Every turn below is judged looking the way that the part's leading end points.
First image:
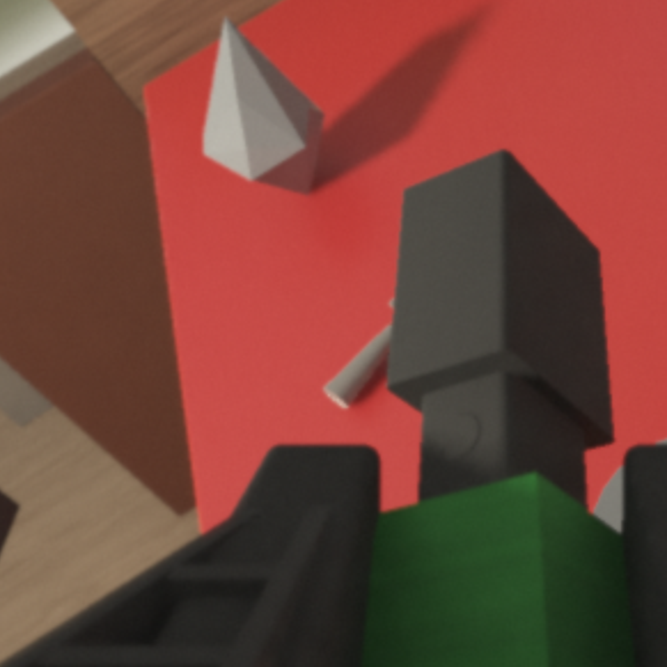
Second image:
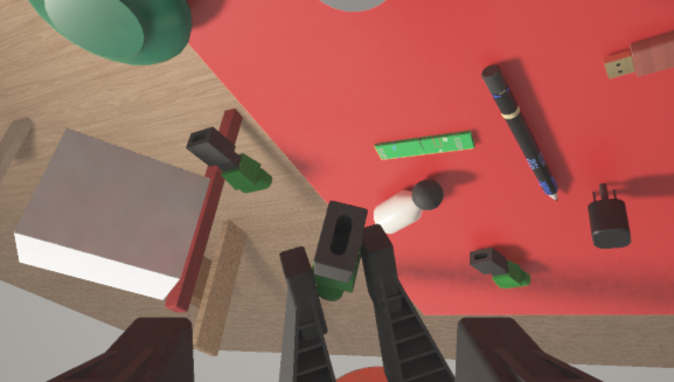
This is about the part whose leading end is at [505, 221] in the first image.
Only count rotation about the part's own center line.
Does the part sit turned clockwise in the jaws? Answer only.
no
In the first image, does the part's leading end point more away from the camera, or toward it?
away
